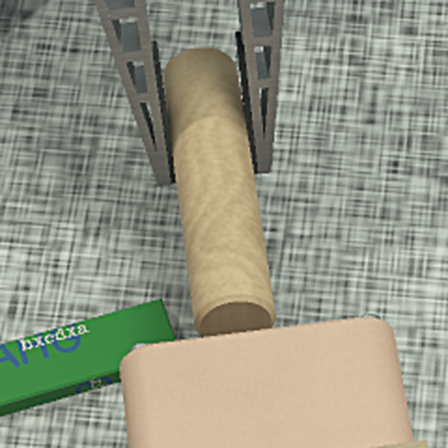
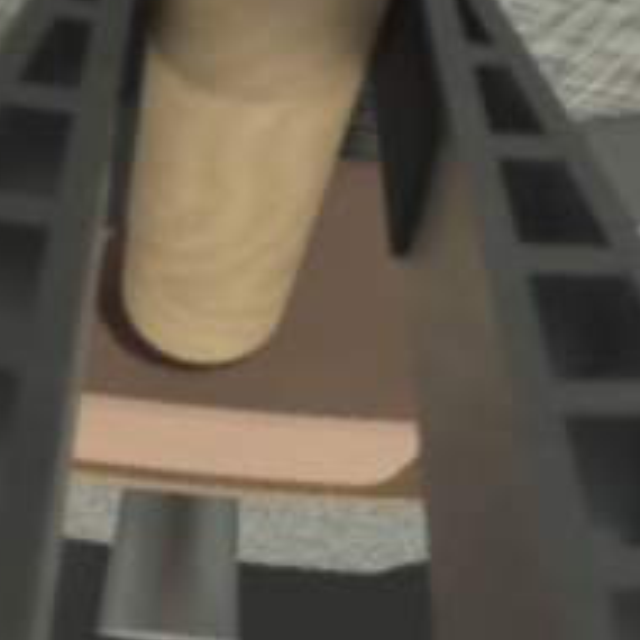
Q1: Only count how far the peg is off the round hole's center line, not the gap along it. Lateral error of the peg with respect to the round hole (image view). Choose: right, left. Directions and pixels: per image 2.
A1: Right
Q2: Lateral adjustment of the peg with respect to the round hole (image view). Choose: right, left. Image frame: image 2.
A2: Left
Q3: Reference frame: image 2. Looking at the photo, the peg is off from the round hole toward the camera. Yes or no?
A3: Yes
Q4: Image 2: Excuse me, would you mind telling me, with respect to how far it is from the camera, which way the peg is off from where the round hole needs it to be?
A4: Too near the camera
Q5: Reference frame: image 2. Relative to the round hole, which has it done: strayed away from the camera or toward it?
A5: toward
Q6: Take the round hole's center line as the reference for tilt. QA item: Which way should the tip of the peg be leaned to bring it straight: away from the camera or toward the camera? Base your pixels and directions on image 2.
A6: The tip should be leaned 6° away from the camera.
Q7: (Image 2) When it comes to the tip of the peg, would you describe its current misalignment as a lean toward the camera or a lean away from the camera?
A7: Toward
